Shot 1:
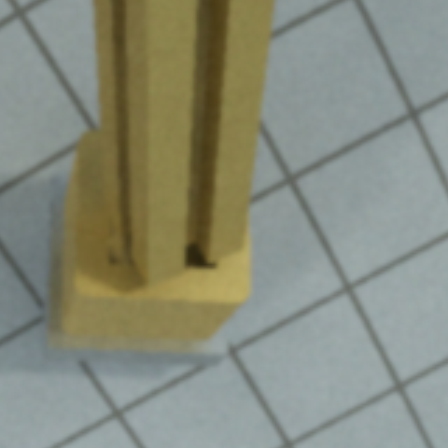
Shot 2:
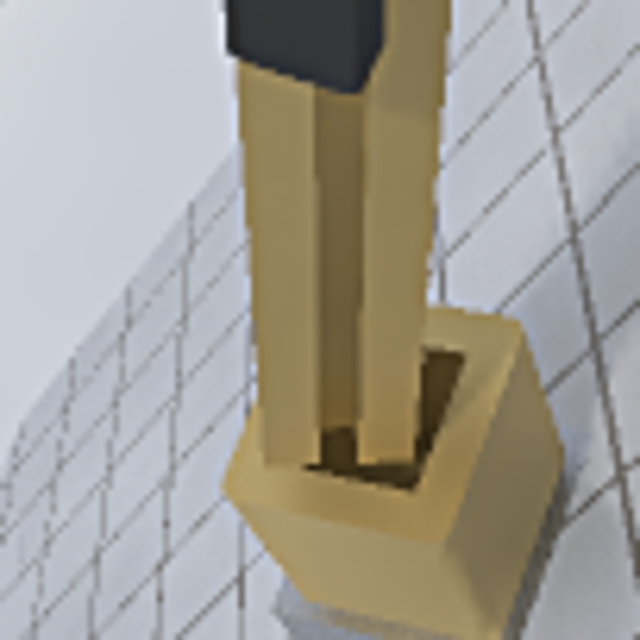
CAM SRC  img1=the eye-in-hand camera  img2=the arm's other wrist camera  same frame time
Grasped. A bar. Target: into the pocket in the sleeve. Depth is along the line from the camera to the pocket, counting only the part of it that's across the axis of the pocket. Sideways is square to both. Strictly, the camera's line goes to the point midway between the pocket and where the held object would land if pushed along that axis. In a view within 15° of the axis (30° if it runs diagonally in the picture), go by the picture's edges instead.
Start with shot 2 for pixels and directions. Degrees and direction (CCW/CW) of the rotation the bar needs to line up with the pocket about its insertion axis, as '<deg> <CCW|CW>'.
25 CW
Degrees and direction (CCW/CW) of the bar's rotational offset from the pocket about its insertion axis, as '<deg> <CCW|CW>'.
25 CCW
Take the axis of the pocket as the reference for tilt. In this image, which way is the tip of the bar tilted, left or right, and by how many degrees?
Left, 16 degrees
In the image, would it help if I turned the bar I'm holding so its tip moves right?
Yes
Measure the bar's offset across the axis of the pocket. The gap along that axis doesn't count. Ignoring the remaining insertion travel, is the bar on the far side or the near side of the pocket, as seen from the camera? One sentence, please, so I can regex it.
It is on the far side.
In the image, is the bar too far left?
Yes
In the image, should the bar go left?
No
